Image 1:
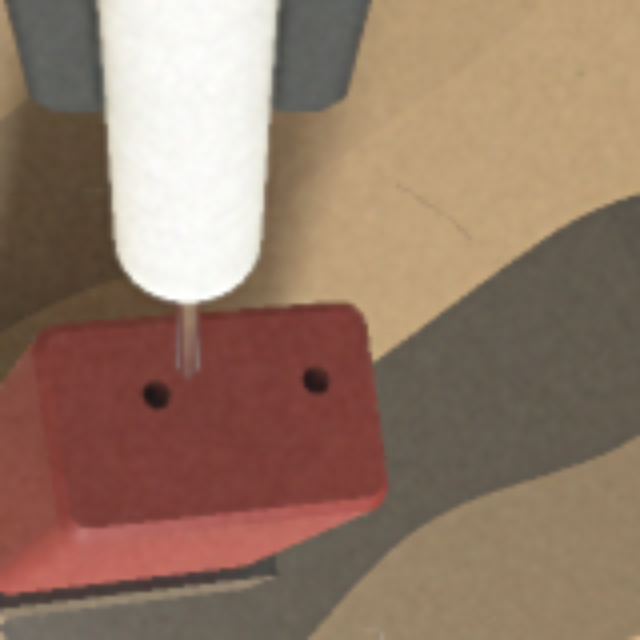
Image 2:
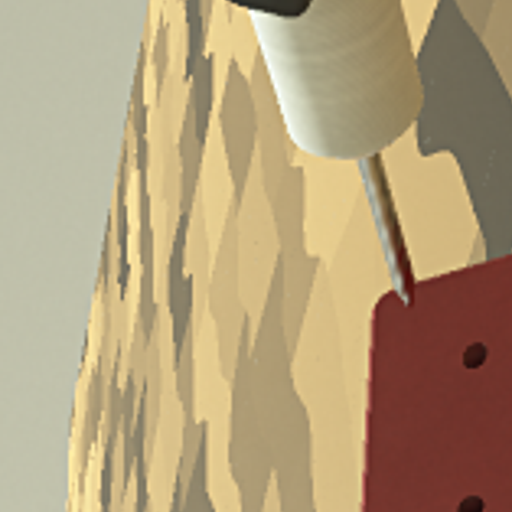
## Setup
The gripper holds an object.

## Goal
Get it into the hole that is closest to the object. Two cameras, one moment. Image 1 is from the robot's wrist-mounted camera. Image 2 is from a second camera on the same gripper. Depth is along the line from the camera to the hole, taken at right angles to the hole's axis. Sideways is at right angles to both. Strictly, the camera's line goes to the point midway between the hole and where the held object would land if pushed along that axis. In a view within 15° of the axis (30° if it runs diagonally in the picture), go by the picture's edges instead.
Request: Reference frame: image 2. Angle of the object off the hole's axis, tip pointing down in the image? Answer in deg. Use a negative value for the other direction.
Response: 22
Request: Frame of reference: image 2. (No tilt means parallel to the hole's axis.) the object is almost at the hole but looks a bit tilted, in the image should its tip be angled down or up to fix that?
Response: its tip should be angled up.
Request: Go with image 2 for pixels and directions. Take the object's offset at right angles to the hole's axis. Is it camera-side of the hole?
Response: No.
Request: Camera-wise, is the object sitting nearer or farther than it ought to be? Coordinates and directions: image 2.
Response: farther
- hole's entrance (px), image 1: (156, 394)
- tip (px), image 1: (188, 381)
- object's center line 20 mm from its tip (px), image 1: (188, 252)
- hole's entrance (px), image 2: (475, 355)
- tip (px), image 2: (411, 307)
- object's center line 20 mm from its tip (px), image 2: (361, 132)
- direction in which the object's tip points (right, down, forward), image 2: [0.25, 0.52, 0.81]
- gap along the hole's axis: 10.2 mm
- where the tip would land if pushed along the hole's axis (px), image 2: (464, 358)
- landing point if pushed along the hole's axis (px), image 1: (158, 406)
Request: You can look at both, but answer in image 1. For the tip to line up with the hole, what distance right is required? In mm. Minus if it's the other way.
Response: -0.2
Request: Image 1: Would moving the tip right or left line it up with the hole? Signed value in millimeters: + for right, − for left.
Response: -0.2
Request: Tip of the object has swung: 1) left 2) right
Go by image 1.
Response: 2
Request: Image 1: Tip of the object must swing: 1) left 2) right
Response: 1
